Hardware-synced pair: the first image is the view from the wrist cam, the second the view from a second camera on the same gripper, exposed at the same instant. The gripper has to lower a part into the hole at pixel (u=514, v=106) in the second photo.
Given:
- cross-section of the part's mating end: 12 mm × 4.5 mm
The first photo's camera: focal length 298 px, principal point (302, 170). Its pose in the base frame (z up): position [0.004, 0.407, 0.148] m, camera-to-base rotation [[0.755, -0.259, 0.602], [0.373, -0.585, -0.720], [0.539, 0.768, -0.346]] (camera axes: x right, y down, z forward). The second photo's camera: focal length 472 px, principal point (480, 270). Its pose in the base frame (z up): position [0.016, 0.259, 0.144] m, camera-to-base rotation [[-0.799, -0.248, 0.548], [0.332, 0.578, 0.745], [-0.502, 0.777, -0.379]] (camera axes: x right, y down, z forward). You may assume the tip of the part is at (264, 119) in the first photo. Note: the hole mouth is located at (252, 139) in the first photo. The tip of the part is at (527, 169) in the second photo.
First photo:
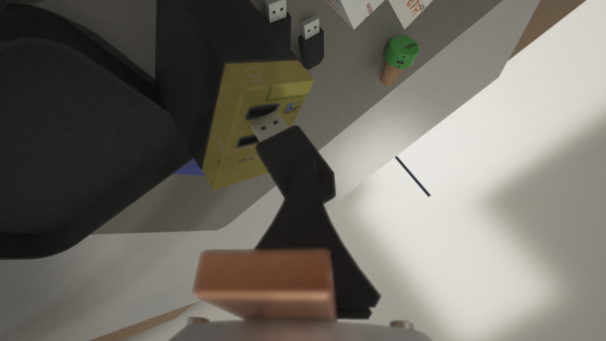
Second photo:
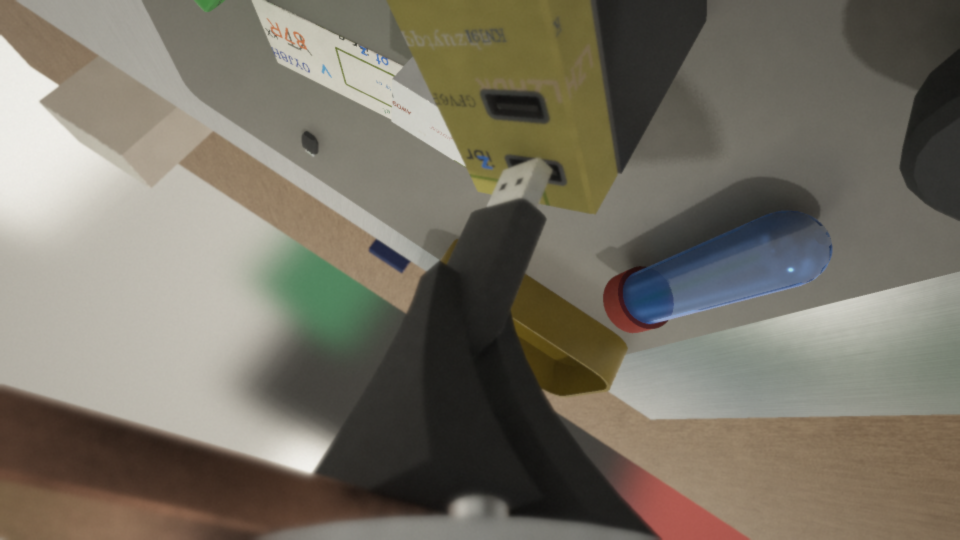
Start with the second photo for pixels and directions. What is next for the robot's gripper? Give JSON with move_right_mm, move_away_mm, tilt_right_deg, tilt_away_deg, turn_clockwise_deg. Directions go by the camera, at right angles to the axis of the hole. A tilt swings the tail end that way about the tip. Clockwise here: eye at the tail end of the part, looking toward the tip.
{"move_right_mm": -9.8, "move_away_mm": -11.1, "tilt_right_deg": -9, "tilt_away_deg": -1, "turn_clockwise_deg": 26}
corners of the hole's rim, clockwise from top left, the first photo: (240, 138), (265, 133), (262, 140), (238, 146)
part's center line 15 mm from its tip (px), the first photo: (281, 145)
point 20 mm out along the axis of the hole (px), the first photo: (274, 174)
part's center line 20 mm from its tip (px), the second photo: (493, 246)
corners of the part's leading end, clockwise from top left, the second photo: (502, 169), (539, 156), (553, 169), (516, 181)
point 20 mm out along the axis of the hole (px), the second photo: (461, 177)
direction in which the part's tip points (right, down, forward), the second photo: [0.38, -0.86, 0.35]
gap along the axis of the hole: 2.4 mm
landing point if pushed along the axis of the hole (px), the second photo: (532, 162)
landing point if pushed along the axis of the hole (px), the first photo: (261, 115)
